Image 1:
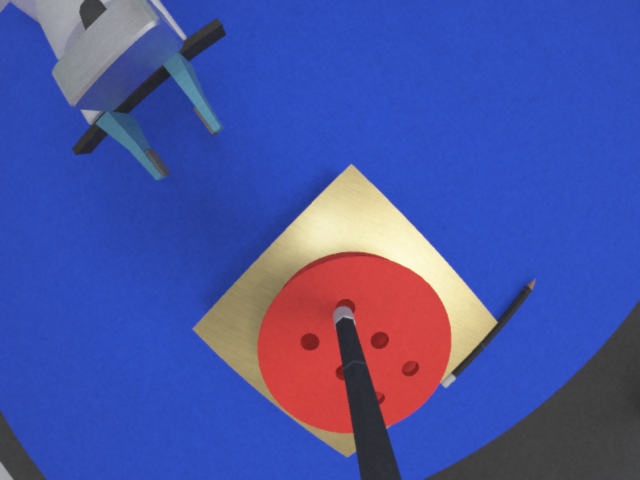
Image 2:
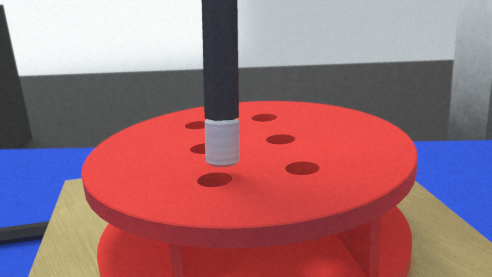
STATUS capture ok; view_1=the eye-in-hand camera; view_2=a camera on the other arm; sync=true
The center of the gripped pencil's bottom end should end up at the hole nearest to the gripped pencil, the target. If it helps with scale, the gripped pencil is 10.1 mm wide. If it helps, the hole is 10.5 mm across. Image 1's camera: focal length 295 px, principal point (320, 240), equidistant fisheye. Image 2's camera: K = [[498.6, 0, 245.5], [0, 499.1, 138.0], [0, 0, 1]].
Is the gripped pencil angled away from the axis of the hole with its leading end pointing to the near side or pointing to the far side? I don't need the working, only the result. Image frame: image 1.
Near side
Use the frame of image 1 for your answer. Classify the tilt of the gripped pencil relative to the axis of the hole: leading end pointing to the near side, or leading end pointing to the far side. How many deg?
8.0 degrees to the near side
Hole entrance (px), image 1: (345, 308)
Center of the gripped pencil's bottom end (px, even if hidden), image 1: (342, 314)
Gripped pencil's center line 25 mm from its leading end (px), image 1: (348, 337)
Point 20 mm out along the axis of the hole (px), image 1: (348, 319)
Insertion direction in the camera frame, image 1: [0.01, -0.02, 1.00]
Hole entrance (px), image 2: (214, 179)
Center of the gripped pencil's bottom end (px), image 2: (222, 163)
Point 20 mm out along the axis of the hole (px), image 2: (209, 115)
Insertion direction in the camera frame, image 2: [0.06, 0.94, 0.34]
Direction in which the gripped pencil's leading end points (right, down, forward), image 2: [0.01, 0.98, 0.21]
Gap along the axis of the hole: 5 mm
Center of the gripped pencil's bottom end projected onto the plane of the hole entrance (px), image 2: (223, 177)
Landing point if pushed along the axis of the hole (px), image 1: (342, 312)
